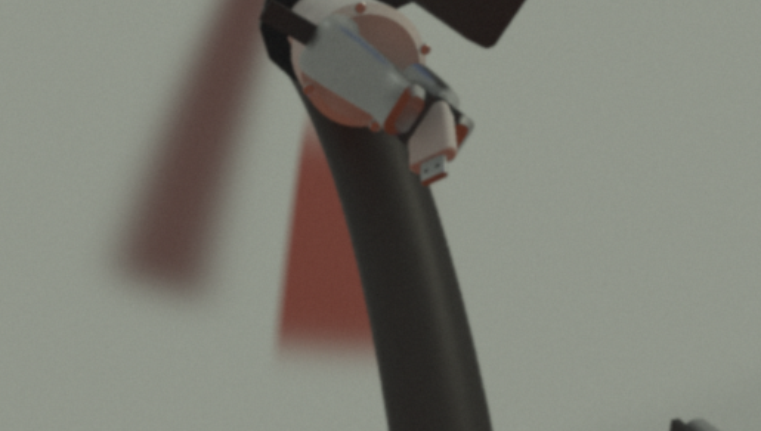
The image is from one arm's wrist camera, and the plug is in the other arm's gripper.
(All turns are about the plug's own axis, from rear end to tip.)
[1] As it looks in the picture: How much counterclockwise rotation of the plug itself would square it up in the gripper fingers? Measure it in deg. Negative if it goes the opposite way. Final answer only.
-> 17.9
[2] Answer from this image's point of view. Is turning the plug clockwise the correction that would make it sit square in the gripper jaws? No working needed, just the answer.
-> No
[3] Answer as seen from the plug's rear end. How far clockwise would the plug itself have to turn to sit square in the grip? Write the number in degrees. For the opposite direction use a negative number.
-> 17.9
